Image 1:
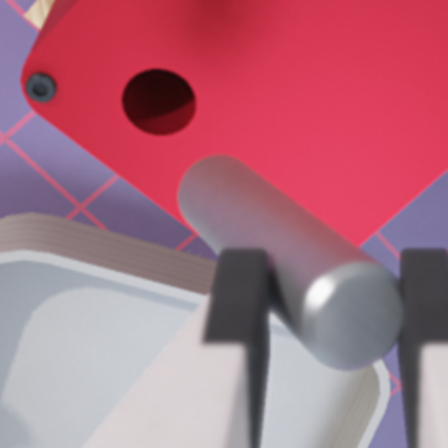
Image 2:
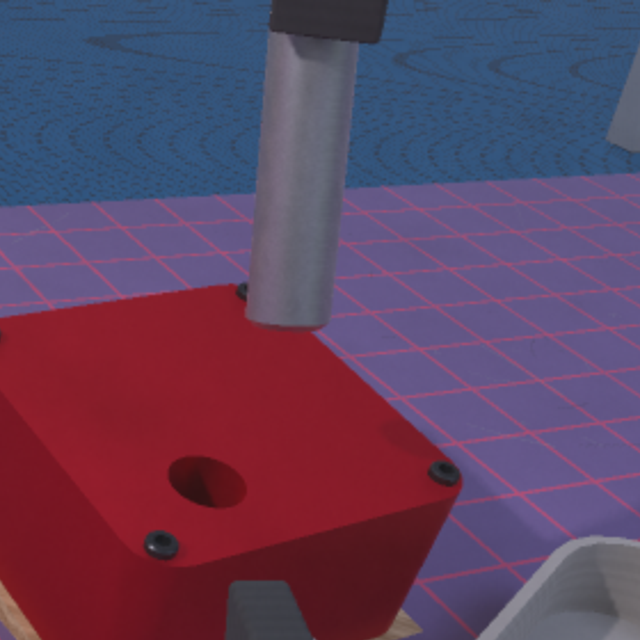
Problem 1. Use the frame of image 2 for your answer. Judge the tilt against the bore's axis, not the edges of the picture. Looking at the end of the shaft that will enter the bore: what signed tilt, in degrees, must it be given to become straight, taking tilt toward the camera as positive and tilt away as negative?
-19°
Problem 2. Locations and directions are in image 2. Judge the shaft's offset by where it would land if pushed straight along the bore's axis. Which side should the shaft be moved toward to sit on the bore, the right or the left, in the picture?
left
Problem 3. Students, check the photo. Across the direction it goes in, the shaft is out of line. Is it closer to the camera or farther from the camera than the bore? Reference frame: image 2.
Farther
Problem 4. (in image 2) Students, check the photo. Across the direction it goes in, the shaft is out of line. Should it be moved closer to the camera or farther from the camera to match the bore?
Closer
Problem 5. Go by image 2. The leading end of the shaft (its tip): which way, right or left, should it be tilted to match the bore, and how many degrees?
Left, 14°
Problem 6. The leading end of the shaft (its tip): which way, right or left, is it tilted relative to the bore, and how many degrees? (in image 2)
Right, 14°
